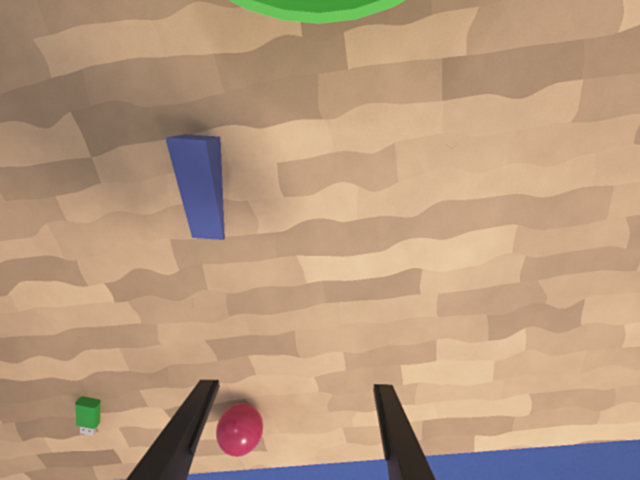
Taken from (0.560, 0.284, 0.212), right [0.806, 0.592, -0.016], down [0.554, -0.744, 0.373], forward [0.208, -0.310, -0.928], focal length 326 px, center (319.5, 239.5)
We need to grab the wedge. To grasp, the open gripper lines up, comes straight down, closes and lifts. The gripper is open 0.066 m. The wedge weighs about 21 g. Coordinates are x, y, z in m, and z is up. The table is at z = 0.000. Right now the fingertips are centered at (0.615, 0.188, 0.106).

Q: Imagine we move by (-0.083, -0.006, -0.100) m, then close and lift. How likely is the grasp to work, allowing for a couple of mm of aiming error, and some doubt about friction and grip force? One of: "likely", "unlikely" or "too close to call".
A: too close to call

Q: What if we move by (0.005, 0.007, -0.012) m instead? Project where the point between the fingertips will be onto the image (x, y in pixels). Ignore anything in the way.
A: (315, 359)

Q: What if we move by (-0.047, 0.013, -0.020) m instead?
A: (229, 282)

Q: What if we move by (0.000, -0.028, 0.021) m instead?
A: (251, 469)

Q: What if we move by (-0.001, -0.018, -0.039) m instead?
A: (282, 347)
